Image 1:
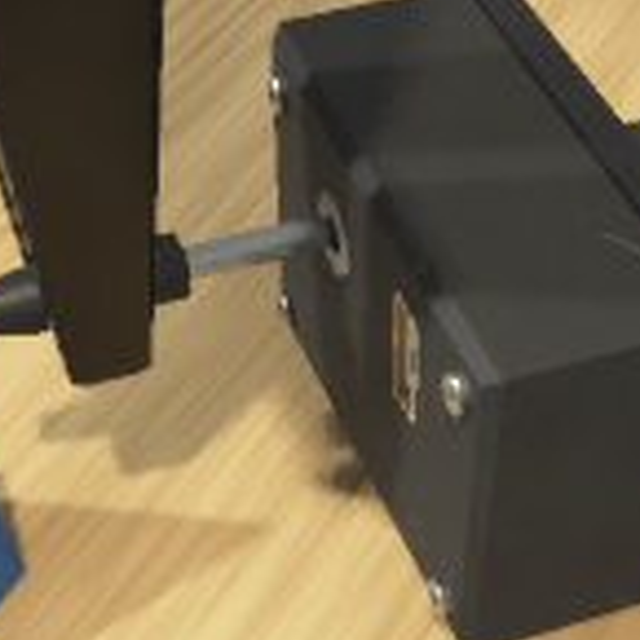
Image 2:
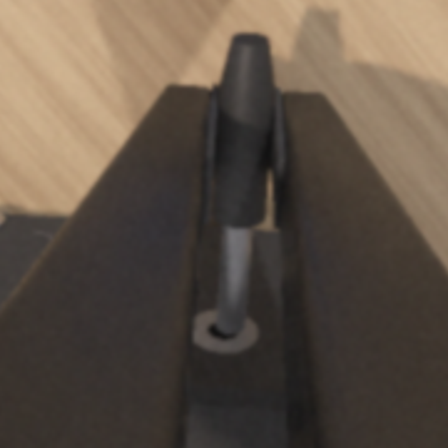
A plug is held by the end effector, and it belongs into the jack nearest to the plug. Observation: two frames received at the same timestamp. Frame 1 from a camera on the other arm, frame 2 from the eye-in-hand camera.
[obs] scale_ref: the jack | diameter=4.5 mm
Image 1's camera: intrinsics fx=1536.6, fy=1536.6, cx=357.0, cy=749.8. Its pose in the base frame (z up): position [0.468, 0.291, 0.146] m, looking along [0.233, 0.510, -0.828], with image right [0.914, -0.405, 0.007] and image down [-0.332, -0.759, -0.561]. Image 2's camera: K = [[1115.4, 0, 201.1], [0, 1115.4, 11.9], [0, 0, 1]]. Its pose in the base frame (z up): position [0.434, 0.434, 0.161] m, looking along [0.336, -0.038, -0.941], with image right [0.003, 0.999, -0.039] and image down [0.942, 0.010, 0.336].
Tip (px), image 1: (326, 230)
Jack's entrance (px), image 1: (333, 234)
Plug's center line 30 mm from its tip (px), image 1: (80, 288)
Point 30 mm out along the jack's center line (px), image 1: (86, 293)
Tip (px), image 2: (230, 328)
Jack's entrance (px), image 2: (223, 330)
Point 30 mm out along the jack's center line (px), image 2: (236, 135)
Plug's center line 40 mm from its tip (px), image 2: (249, 61)
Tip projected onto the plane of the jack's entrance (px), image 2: (230, 331)
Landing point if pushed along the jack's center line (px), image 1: (330, 229)
